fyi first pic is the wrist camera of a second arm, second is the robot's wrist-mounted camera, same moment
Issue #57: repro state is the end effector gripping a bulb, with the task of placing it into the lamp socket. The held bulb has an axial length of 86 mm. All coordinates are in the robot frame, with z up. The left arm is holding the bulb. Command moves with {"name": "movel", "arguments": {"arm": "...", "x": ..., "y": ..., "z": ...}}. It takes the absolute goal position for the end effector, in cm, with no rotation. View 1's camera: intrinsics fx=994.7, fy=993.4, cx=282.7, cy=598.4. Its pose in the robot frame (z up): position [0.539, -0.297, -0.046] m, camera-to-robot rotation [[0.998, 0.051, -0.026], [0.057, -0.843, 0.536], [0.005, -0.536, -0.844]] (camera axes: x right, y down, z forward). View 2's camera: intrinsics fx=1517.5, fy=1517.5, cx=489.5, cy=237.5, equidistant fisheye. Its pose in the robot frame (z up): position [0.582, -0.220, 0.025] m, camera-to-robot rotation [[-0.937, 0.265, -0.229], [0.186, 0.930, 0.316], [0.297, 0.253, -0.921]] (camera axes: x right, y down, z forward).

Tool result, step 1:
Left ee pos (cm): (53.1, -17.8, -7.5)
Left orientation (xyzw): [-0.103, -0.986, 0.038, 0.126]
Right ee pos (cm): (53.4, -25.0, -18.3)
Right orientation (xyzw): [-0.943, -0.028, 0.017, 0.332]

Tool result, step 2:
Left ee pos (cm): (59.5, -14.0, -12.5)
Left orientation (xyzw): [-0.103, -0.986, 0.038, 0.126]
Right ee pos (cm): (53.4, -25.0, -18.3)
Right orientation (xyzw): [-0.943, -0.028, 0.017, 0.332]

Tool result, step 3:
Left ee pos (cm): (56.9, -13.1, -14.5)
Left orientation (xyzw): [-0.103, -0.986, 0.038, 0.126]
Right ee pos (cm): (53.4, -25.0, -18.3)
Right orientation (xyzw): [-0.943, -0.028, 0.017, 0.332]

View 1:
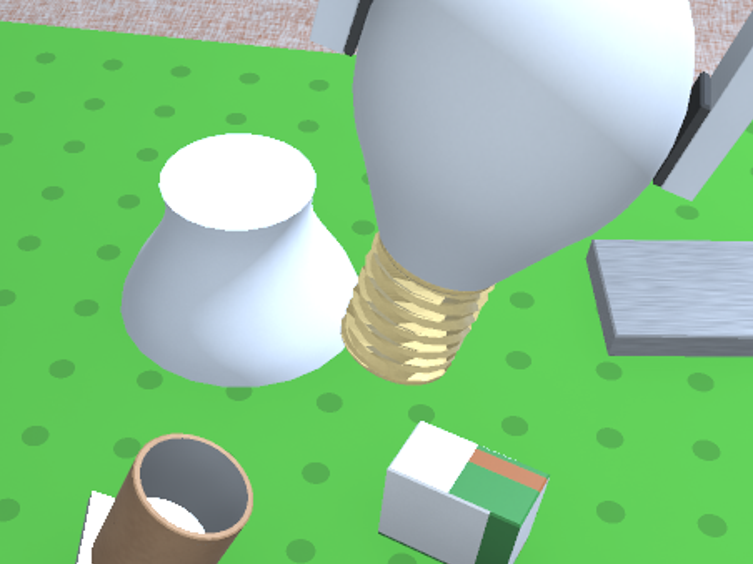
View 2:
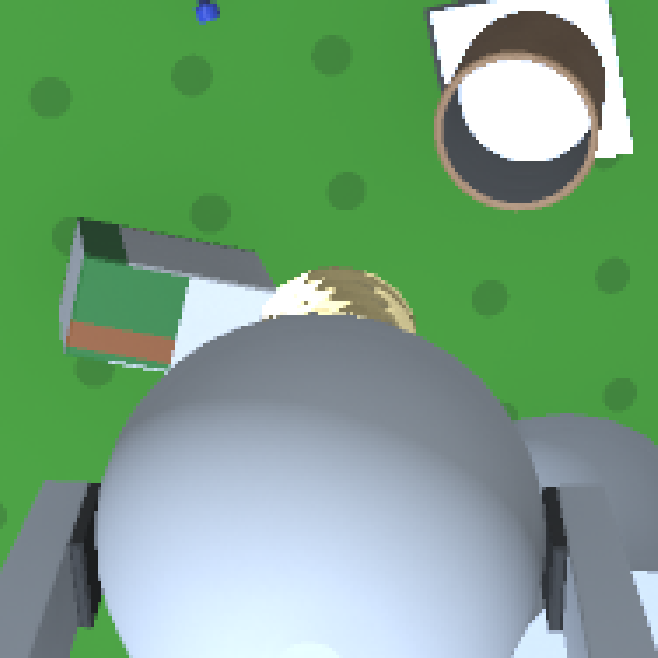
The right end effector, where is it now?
(53.4, -25.0, -18.3)
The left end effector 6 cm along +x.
{"name": "movel", "arguments": {"arm": "left", "x": 62.9, "y": -13.1, "z": -14.5}}
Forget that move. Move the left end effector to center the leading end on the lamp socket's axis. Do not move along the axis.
{"name": "movel", "arguments": {"arm": "left", "x": 54.4, "y": -14.8, "z": -13.4}}
